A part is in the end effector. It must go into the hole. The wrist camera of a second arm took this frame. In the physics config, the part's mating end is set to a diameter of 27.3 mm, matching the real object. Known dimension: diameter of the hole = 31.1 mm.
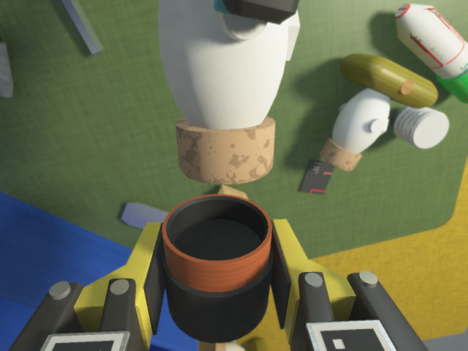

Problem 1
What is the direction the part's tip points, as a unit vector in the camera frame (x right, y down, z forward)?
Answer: [0.01, 0.92, 0.39]

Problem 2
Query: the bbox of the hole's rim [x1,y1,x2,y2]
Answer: [169, 197, 265, 257]

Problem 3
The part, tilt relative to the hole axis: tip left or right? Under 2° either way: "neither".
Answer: neither

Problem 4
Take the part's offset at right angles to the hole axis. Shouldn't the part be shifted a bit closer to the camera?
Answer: Yes

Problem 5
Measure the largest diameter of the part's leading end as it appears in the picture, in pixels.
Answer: 88

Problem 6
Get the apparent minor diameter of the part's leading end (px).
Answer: 31

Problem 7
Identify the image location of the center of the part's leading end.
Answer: [226, 166]

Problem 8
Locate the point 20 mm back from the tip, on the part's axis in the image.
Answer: [224, 96]

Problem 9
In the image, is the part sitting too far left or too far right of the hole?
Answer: Right

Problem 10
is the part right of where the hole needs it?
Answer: yes

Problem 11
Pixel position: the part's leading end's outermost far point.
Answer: [225, 152]

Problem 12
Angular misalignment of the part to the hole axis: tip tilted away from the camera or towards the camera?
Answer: Towards

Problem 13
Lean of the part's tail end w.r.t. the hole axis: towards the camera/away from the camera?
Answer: Away

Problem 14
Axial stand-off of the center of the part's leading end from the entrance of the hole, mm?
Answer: 20.4 mm

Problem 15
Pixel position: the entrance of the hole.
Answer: [217, 223]

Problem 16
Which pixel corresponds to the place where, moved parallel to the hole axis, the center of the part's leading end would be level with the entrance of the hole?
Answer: [225, 221]
